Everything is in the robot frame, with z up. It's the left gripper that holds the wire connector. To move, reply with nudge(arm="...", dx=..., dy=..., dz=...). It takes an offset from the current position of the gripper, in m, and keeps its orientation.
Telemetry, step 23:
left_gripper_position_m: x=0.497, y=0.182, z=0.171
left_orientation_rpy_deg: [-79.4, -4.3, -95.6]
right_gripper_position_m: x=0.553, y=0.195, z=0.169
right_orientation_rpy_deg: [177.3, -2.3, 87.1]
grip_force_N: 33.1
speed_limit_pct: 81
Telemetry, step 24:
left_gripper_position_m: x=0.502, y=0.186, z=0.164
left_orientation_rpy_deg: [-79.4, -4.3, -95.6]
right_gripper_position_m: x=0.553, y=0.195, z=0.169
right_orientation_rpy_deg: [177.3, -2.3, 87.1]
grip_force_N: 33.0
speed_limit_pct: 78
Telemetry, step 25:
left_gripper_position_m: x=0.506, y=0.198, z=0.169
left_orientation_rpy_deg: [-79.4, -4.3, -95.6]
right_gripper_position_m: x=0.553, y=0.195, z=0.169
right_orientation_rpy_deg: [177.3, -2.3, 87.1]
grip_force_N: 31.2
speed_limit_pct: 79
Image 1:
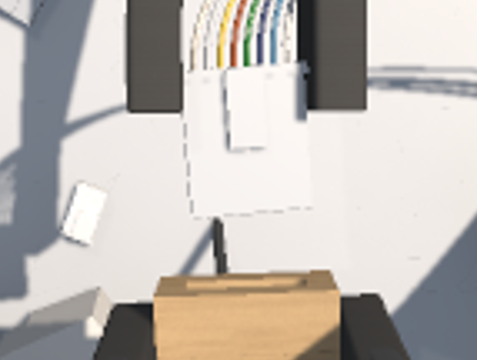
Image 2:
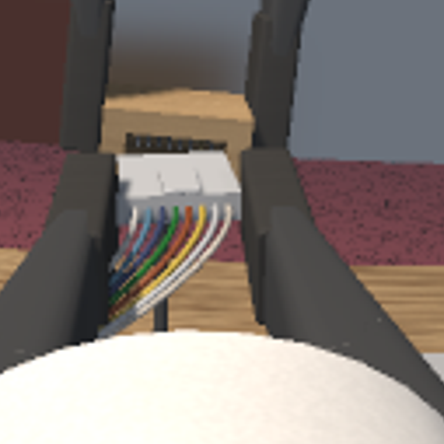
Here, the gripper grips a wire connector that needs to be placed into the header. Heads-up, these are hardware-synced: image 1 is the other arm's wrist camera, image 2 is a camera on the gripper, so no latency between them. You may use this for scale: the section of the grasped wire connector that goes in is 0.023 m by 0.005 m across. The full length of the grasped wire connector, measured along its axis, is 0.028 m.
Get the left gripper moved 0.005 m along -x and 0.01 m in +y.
nudge(arm="left", dx=-0.005, dy=0.010, dz=0.000)
